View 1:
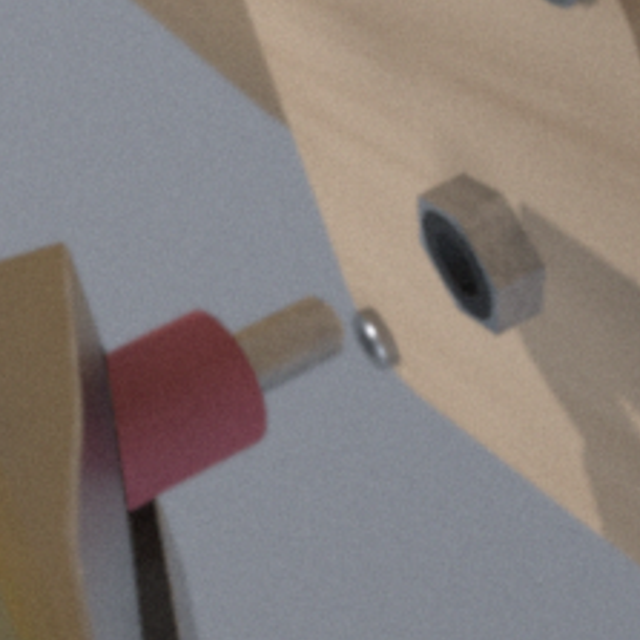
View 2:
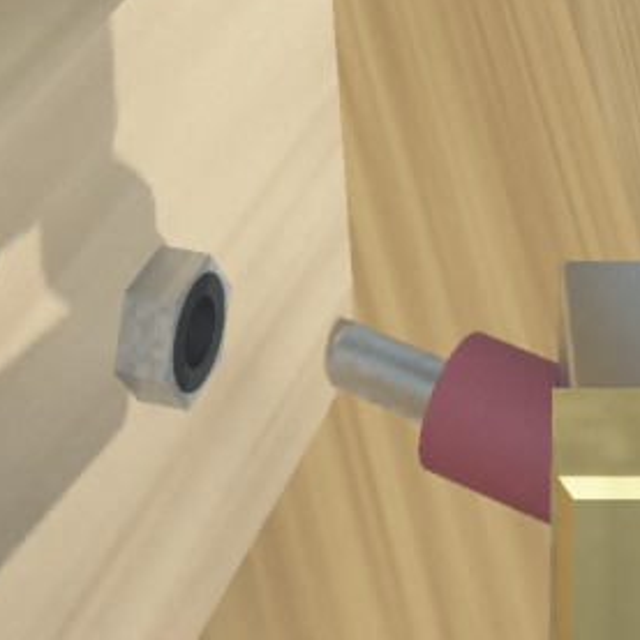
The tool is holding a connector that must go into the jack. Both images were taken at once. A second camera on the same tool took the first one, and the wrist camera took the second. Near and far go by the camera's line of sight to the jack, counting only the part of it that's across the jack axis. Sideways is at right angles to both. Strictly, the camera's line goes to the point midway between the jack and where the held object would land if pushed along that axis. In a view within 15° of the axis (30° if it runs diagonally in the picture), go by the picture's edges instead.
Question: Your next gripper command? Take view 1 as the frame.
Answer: Tilt the connector's rear end 12 deg away from the camera, pivoting on its tip. Shift the connector 1 mm down in the image and 1 mm toward the camera. Then push it straight in.
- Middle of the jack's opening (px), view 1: (456, 264)
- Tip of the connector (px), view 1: (330, 322)
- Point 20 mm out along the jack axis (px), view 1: (254, 369)
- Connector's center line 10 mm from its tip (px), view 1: (234, 371)
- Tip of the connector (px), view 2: (337, 350)
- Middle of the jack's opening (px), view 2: (199, 332)
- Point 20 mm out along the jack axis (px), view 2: (424, 374)
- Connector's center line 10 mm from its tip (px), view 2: (443, 395)
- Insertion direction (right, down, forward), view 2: [-0.95, -0.10, 0.30]
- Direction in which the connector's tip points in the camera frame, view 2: [-0.88, -0.26, 0.40]
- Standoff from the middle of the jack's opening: 12 mm
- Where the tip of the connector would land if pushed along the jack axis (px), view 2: (204, 325)
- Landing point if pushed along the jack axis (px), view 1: (450, 260)
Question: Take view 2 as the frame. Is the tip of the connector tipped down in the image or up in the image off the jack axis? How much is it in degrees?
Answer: Up, 11 deg
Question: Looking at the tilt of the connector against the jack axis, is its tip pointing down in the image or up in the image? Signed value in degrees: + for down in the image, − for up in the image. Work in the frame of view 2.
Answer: -11
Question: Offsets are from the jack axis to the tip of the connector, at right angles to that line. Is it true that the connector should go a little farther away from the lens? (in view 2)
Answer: No
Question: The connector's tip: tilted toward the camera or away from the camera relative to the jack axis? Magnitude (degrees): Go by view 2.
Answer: Away, 4 deg
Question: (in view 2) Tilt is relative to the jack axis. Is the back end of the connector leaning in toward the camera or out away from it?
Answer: toward
